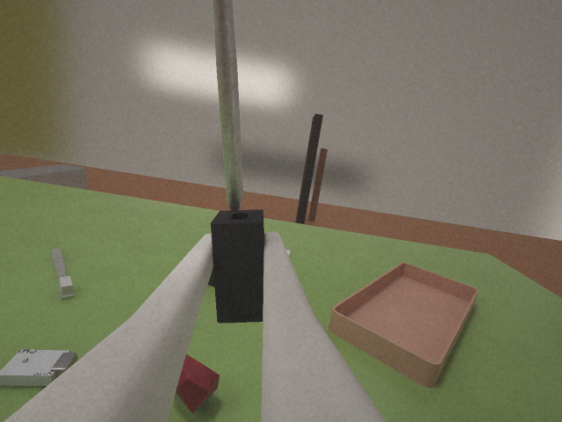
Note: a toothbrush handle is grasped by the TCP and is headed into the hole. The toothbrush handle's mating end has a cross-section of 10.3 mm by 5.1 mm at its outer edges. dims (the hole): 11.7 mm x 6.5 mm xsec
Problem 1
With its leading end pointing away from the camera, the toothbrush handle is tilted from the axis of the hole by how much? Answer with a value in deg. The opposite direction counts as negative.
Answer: +20

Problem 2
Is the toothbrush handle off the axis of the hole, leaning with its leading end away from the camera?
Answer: Yes

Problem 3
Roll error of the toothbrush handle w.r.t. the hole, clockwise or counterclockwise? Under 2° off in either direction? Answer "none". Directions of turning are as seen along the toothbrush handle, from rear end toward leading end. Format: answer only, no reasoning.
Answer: Clockwise

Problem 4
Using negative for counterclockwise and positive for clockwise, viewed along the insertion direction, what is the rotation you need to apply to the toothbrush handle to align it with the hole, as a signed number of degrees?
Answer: -10°
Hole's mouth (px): [239, 216]
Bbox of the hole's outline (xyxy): [230, 212, 247, 219]
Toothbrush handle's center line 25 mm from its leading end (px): [232, 146]
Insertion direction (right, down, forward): [0.02, 0.98, 0.21]
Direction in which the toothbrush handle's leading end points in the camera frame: [-0.01, 0.85, 0.53]
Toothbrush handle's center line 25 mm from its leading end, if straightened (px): [232, 142]
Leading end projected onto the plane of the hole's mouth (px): [236, 214]
